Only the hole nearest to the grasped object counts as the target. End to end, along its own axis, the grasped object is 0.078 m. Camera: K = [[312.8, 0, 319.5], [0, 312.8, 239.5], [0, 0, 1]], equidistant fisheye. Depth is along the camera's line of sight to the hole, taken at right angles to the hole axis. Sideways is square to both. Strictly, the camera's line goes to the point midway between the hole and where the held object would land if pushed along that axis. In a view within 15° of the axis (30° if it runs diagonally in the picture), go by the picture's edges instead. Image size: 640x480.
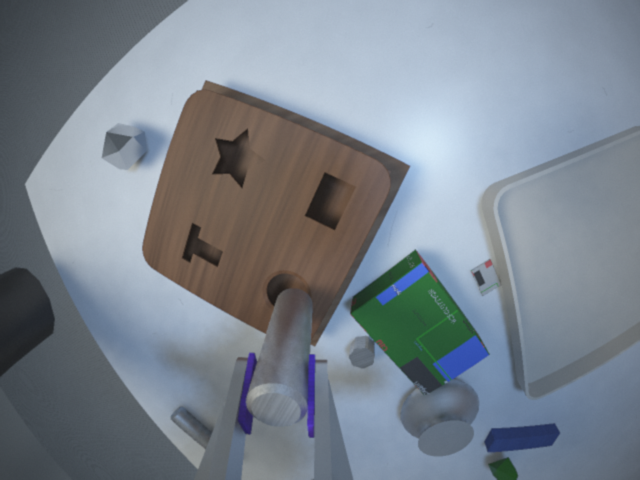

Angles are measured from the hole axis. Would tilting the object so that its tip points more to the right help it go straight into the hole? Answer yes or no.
yes
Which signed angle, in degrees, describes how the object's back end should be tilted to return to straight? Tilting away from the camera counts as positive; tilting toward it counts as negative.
+5°
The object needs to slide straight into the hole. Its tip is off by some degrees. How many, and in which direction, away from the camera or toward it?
5 degrees, away from the camera.
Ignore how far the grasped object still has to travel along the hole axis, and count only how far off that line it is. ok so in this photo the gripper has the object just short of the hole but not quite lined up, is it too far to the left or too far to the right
too far to the right
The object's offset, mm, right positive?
6.1 mm
